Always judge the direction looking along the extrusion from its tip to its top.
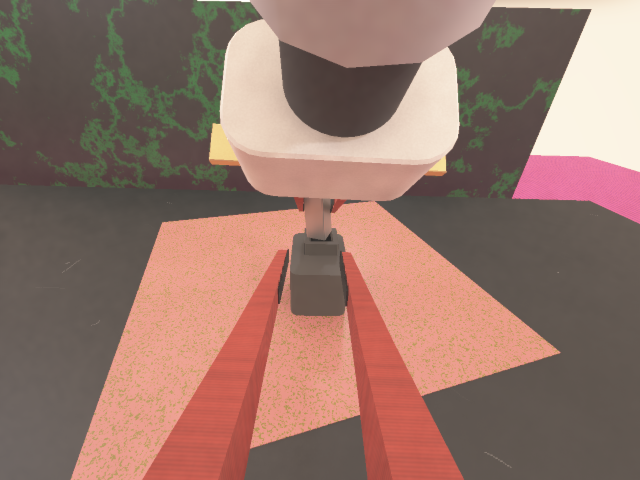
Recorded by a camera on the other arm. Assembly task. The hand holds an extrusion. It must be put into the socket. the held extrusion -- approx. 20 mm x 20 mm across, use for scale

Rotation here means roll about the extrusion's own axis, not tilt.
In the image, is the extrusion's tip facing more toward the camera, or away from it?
away
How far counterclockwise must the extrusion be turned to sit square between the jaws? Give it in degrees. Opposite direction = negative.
-24
